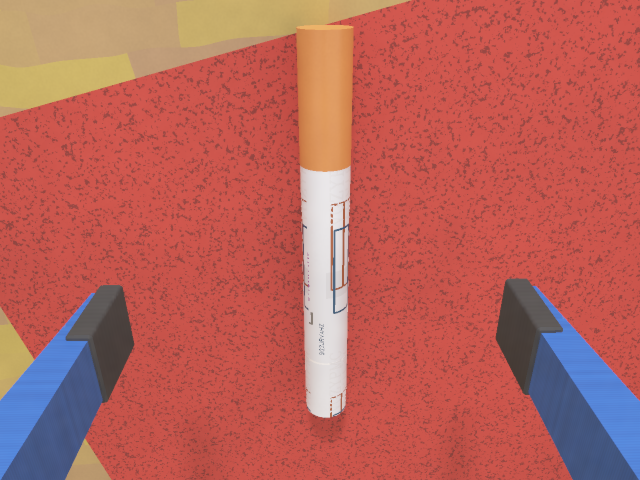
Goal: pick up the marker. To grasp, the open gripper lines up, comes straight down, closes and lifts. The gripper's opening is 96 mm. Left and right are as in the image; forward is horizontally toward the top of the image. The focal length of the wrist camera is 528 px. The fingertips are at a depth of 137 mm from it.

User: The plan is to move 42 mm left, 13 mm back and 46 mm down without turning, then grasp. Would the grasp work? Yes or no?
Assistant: No

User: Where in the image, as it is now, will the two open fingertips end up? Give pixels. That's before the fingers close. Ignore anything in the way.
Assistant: [52, 270] and [330, 266]

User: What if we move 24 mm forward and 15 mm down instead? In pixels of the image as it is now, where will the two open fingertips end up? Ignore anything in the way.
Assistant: [132, 205] and [495, 200]

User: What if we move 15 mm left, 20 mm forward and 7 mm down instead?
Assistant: [65, 234] and [445, 229]

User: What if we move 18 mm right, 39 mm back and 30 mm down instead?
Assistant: [227, 359] and [507, 354]
